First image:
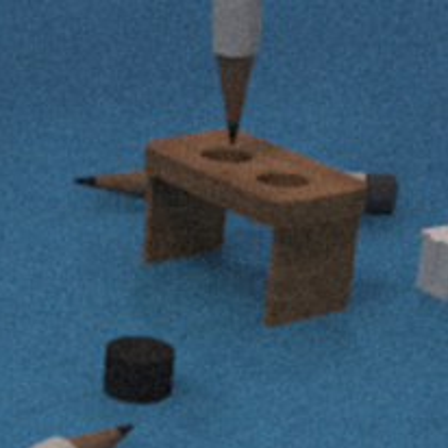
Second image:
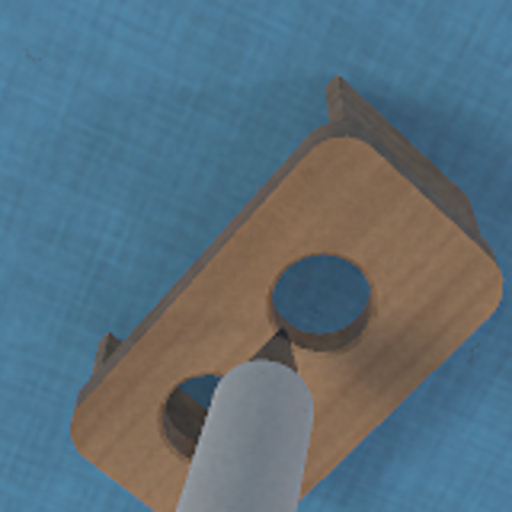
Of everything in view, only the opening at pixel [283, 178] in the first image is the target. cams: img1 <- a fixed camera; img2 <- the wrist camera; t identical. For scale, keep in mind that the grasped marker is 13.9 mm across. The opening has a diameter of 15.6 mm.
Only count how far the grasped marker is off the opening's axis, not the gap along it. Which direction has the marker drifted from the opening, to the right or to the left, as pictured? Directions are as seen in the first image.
It has drifted to the left.
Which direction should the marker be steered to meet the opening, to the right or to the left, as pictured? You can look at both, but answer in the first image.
It should be steered to the right.
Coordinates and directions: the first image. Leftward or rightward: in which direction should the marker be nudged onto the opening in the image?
Rightward
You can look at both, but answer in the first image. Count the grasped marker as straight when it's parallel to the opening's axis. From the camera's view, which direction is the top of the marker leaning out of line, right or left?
Left
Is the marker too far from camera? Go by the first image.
Yes
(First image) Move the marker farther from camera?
No
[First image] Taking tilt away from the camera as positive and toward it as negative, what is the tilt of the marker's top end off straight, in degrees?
-5°
